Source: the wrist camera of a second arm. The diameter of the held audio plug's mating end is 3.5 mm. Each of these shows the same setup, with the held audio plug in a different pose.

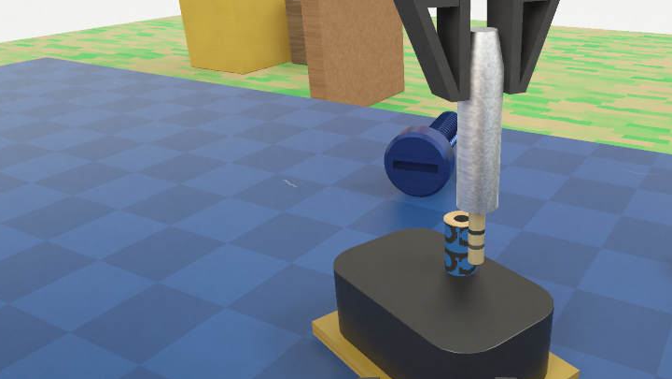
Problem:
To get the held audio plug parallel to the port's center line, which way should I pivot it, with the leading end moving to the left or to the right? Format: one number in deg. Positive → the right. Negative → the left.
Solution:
0
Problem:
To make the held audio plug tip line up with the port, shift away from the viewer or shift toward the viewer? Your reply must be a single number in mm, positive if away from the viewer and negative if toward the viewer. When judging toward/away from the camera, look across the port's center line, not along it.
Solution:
+28
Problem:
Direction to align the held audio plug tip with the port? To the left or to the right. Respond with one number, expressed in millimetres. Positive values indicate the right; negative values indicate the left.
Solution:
-4

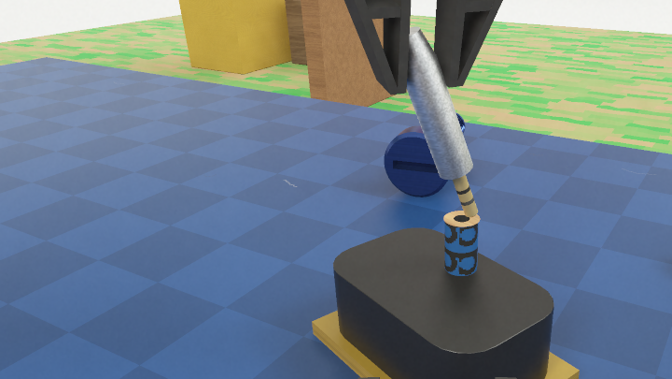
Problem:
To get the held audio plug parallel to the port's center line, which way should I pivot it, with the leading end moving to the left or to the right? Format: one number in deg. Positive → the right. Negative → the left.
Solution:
-18
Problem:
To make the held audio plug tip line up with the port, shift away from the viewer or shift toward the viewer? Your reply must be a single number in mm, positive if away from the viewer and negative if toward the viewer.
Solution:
+3
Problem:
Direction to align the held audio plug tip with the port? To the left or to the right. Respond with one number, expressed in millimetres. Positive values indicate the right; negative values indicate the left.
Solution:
-3

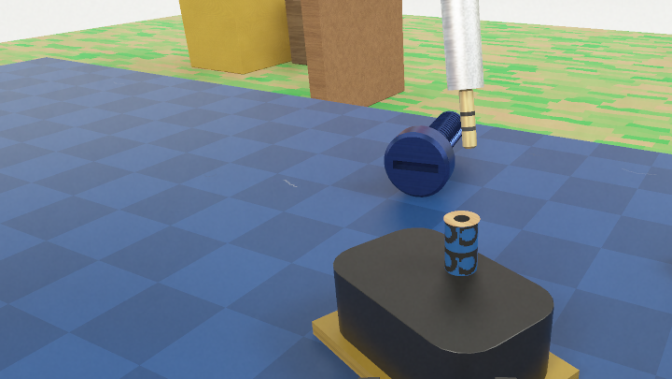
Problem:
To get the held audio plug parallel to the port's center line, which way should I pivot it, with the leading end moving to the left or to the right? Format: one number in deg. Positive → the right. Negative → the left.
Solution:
-5
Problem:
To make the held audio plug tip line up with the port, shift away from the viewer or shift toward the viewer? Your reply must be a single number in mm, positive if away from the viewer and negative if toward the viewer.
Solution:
+4
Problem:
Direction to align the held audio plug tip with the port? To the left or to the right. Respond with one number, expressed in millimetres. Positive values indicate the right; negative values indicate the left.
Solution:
-2

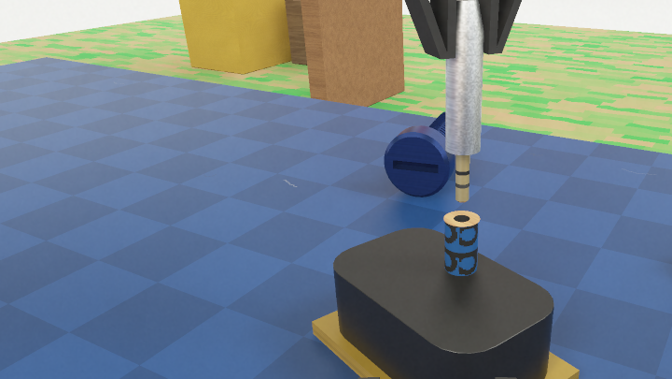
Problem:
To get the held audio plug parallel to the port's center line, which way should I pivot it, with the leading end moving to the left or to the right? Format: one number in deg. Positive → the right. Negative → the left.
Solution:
0
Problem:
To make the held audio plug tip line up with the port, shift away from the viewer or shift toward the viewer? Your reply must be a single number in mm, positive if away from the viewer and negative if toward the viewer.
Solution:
0
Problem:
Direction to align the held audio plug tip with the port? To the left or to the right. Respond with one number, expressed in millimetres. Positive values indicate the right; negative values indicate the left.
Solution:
0

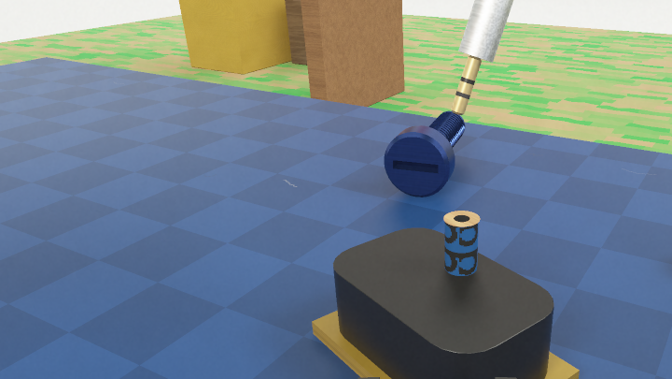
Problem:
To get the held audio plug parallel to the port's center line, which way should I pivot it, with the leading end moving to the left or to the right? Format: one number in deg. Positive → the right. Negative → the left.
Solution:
+18
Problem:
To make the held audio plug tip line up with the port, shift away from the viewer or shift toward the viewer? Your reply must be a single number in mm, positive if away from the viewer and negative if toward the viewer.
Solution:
-2
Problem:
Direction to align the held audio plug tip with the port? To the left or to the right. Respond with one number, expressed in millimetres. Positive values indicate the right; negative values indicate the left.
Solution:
+2

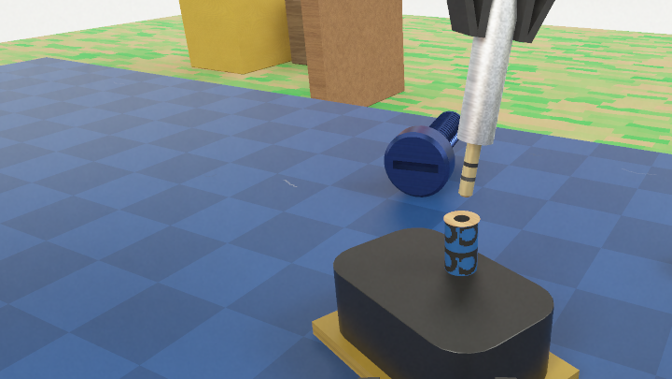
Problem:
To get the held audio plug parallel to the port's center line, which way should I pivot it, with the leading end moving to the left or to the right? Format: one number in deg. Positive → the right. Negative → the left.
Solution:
+9
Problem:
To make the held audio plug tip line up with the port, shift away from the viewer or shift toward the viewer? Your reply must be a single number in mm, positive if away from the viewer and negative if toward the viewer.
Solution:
+8
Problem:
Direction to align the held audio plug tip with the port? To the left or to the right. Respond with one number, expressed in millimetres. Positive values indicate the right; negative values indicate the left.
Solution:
-1

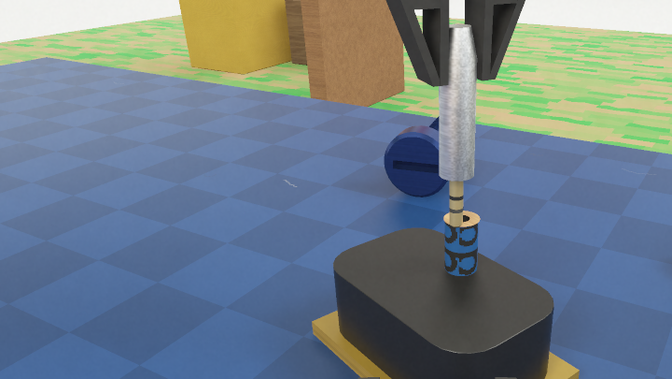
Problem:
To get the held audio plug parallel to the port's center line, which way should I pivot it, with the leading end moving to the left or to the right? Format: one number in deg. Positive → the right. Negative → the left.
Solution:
0
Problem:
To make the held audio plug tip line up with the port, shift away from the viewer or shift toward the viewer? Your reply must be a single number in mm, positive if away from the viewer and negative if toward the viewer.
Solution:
+4
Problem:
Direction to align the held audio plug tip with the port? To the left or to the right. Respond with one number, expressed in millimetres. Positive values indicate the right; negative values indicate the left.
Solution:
+1

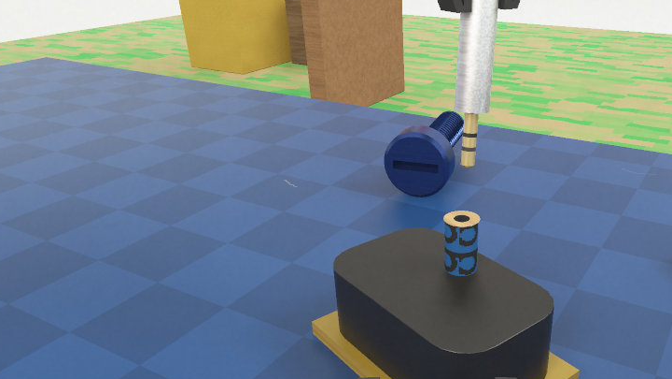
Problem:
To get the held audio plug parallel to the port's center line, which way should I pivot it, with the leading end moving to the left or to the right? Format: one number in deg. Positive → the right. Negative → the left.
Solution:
+3
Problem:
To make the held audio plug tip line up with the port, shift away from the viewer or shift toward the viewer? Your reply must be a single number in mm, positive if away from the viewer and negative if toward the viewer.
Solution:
-1
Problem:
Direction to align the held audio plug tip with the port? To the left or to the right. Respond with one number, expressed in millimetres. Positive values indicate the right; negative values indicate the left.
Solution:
-1
